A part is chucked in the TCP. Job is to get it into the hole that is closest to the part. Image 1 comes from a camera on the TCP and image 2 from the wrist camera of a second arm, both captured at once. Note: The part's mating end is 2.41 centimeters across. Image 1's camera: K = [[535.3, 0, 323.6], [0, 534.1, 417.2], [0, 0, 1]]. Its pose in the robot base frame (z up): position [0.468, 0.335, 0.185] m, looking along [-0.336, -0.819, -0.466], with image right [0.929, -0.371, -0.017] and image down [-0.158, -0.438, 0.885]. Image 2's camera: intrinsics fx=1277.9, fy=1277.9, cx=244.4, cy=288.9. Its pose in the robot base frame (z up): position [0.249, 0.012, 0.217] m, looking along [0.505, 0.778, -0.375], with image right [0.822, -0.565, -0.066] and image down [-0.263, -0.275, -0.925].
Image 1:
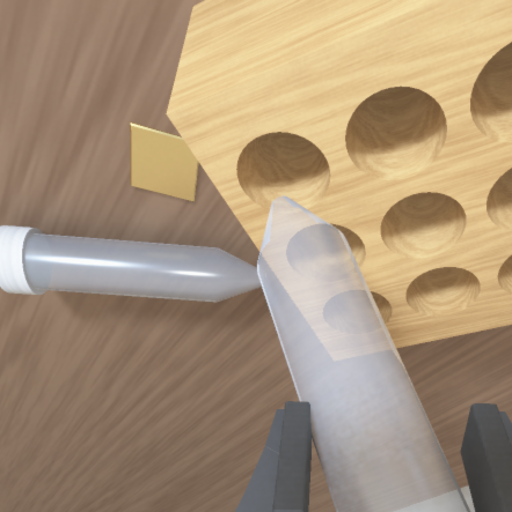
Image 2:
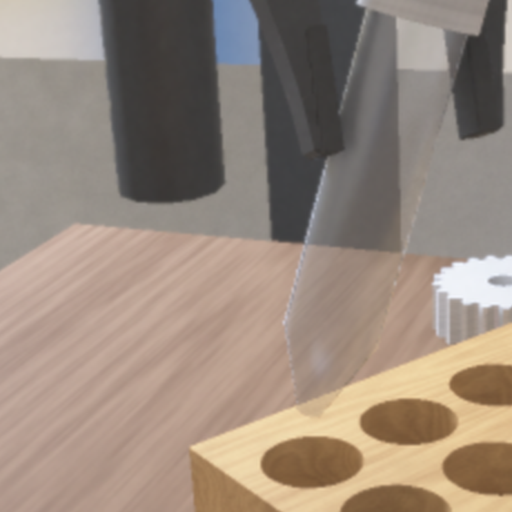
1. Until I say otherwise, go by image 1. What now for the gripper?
Swing the part's rear end 18° left and 3° to the far side, pivoting on its tip. Shift the part 1.1 mm to the far side. Then slide it straight in.
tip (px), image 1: (281, 205)
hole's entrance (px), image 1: (283, 175)
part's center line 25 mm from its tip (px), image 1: (307, 270)
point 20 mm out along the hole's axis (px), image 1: (279, 225)
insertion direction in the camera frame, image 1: [0.02, -0.88, 0.47]
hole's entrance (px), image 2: (311, 461)
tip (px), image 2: (309, 412)
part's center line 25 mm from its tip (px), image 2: (334, 321)
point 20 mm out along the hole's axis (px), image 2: (308, 391)
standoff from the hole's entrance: 13.5 mm
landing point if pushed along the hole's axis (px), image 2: (311, 459)
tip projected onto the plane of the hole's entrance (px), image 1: (284, 172)
